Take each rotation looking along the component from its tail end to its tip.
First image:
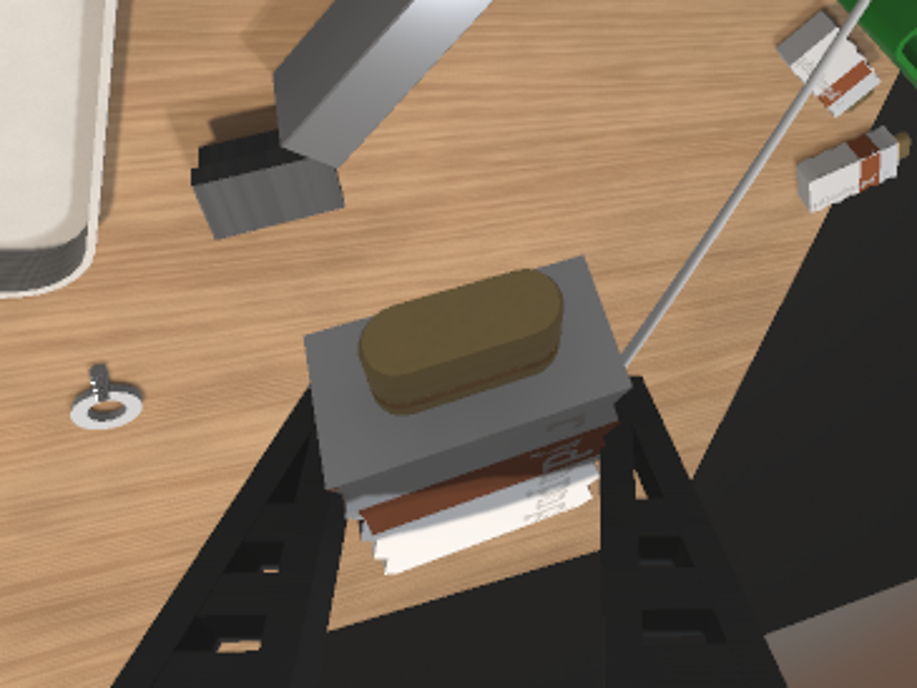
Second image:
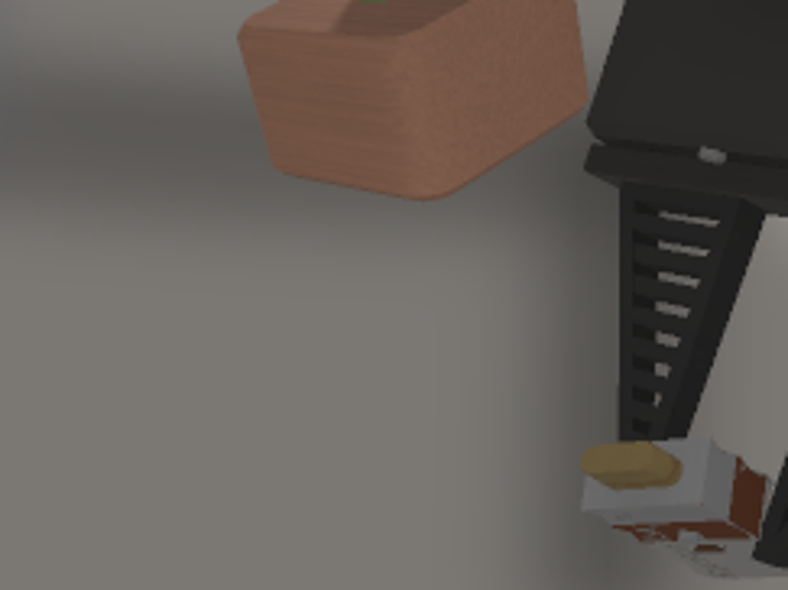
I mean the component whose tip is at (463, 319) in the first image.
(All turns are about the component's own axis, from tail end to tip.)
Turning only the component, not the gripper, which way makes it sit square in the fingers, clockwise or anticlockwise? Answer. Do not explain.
anticlockwise

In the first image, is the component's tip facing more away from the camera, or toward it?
toward
